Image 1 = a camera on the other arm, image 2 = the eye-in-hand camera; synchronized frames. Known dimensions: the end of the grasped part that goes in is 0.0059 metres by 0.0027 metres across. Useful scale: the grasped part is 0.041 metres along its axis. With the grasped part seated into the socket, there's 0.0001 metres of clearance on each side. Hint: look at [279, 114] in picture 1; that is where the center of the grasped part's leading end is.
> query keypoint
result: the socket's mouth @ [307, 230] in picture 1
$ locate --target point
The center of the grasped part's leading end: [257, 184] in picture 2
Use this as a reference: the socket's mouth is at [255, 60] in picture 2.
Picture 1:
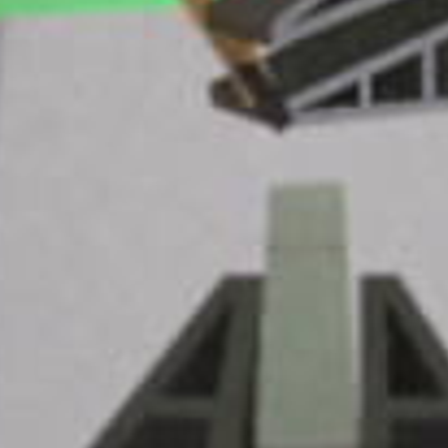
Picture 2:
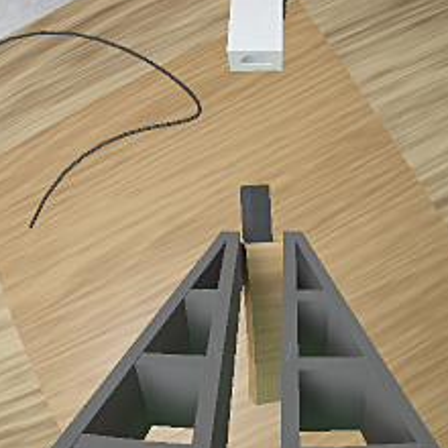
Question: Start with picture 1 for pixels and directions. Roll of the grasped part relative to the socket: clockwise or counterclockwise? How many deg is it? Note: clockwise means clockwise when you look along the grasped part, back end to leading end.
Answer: 22.1 degrees clockwise
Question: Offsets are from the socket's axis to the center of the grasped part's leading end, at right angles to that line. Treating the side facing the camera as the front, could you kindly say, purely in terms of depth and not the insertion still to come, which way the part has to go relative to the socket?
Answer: Toward the back
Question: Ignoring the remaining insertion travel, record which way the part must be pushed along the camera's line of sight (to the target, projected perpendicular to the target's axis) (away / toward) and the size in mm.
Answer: Away, 1 mm
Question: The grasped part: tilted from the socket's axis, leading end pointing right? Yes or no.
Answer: yes
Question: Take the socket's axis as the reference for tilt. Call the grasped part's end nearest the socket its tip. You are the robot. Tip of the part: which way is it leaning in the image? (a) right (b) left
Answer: a
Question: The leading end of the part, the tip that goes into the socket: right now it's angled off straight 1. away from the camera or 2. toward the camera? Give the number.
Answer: 1
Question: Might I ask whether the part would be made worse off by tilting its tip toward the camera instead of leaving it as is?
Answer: No
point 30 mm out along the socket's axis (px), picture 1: [306, 103]
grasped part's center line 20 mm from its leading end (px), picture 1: [229, 46]
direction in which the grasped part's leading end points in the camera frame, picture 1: [0.38, 0.47, -0.79]
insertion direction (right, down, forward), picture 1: [0.04, 0.46, -0.89]
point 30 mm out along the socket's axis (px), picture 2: [250, 203]
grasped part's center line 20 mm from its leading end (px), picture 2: [263, 292]
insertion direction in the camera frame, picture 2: [0.00, -0.92, 0.40]
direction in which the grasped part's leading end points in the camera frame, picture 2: [-0.06, -1.00, 0.05]
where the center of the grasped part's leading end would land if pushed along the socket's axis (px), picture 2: [260, 69]
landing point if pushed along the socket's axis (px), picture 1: [274, 223]
